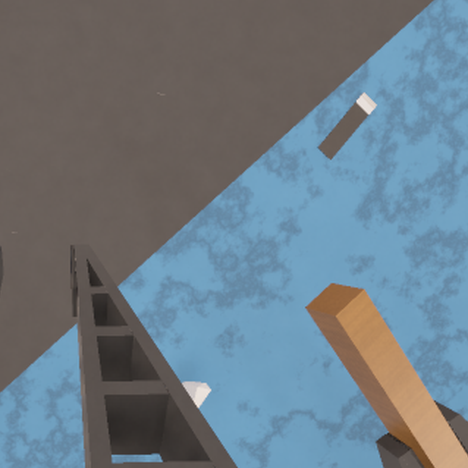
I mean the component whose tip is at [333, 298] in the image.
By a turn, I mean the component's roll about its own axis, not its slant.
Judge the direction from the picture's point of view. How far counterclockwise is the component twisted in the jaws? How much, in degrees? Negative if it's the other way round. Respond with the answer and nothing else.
8.4

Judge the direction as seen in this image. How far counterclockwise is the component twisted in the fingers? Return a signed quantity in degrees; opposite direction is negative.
8.4
